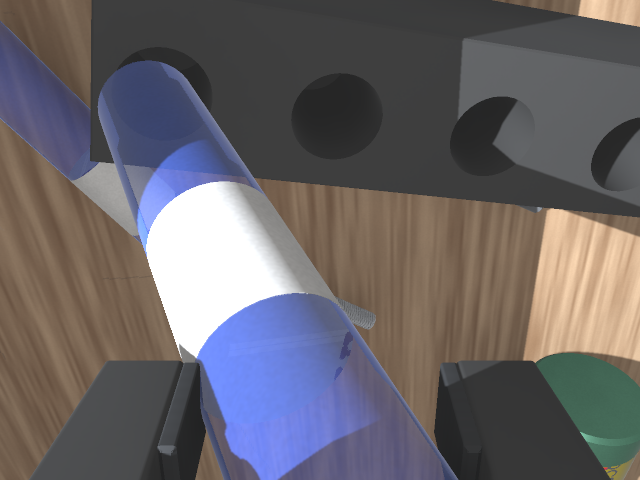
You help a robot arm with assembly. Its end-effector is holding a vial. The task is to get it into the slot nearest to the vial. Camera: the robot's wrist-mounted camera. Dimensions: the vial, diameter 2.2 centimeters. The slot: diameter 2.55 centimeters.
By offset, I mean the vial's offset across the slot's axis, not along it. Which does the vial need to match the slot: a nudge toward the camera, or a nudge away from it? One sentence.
It needs a nudge away from the camera.

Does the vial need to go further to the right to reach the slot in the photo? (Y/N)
Y

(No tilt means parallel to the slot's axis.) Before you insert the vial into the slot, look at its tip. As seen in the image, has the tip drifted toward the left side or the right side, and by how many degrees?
The left side, 14.0 degrees

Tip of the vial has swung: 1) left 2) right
1

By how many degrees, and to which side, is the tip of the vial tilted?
14.0° to the left
